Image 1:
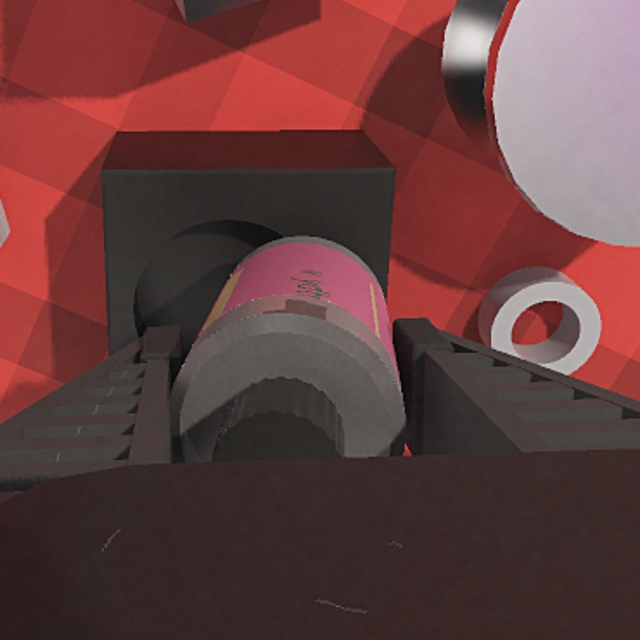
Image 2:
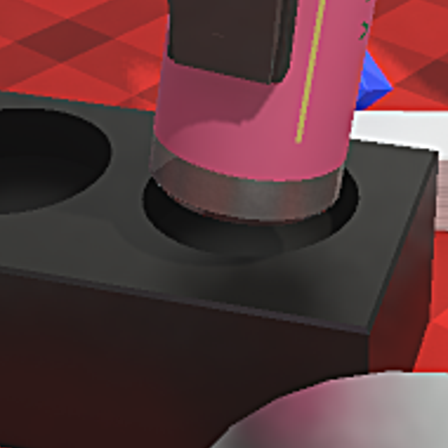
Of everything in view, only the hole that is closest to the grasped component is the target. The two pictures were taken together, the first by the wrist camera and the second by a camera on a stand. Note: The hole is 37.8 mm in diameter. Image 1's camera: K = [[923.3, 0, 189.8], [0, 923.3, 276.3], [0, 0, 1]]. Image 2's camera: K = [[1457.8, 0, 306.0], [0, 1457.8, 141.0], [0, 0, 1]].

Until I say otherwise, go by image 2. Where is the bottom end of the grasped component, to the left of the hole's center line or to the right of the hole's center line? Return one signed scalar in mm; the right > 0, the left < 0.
-1
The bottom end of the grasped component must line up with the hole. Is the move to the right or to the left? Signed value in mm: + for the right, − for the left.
1
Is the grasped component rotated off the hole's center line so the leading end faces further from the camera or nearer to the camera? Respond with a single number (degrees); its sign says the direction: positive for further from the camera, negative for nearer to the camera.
-6
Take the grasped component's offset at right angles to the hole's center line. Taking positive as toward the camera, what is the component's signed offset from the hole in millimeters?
+14 mm
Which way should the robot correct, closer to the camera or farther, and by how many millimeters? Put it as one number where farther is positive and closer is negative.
+14 mm
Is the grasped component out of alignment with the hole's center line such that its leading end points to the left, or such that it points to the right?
Left
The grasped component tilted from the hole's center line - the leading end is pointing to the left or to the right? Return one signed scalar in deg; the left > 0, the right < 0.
9
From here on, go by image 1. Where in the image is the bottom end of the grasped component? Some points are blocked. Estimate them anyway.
(302, 315)
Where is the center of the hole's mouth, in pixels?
(227, 310)
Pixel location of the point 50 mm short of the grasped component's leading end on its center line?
(287, 411)
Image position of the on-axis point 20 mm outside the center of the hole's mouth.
(231, 351)
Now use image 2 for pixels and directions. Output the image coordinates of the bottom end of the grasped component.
(243, 186)
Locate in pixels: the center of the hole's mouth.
(250, 194)
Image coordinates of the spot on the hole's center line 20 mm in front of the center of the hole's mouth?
(248, 93)
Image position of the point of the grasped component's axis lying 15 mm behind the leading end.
(256, 101)
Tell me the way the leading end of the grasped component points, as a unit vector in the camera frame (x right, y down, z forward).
[-0.16, 0.91, 0.39]
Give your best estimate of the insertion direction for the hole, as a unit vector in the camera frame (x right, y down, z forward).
[0.00, 0.86, 0.50]
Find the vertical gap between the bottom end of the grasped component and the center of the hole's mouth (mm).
11 mm
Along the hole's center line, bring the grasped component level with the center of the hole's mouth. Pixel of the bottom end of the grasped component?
(244, 240)
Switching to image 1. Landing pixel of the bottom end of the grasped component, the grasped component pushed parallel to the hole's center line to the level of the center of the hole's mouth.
(296, 295)
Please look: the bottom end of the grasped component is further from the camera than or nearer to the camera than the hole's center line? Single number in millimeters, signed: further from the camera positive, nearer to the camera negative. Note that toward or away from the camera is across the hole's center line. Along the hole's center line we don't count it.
0
